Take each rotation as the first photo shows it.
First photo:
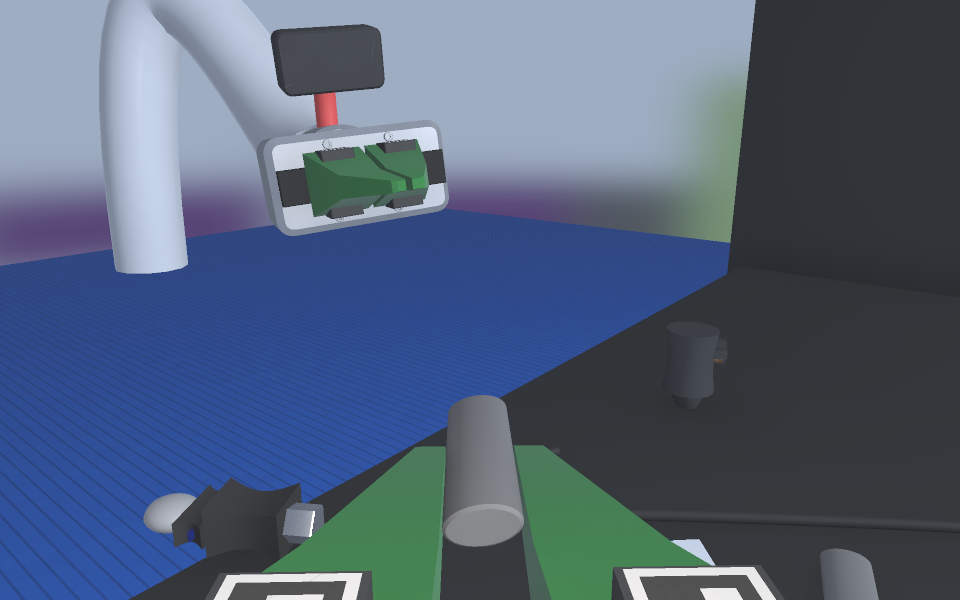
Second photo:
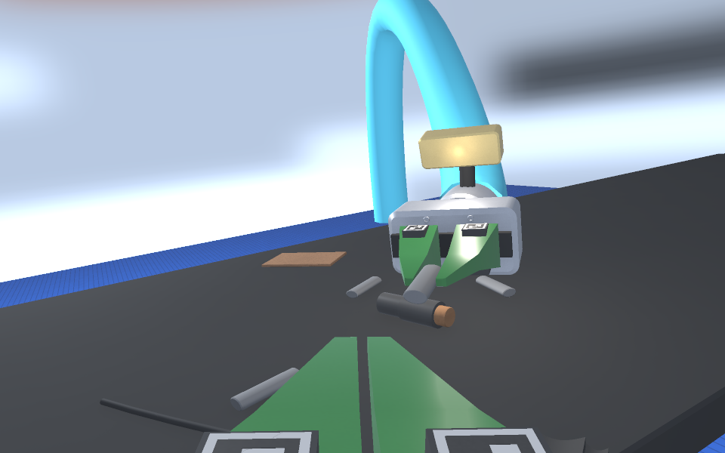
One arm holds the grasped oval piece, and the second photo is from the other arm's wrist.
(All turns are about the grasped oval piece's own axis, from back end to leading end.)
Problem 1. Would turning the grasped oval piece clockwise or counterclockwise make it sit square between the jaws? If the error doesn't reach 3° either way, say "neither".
clockwise
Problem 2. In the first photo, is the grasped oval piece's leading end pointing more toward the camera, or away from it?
away
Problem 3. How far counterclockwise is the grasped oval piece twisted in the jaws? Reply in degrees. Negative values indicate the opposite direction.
8.6
